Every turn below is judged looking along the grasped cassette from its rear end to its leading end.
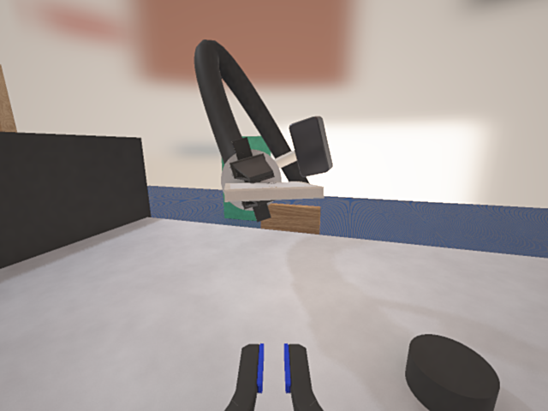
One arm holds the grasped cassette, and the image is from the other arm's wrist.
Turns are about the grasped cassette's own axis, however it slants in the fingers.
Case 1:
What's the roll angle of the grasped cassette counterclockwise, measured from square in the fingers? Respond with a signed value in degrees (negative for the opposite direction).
15.4
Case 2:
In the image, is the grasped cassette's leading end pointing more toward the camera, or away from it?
toward
